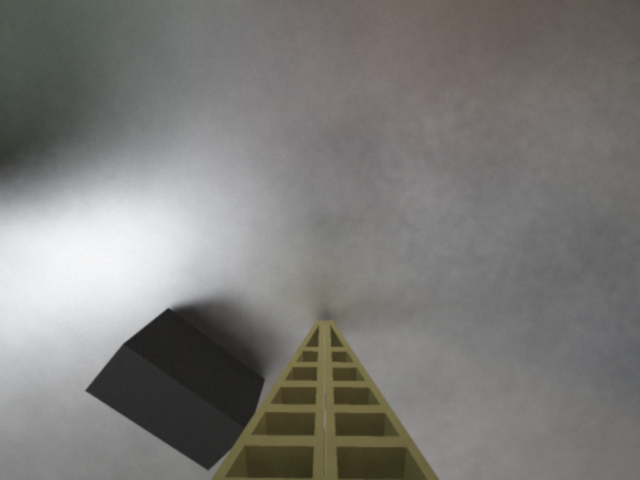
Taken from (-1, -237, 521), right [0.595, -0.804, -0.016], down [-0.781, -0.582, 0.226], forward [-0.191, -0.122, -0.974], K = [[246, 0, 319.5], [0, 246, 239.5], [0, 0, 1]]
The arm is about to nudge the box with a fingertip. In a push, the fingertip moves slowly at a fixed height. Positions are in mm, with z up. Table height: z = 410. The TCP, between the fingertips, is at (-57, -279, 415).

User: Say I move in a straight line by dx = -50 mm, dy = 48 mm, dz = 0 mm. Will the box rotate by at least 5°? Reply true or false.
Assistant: true
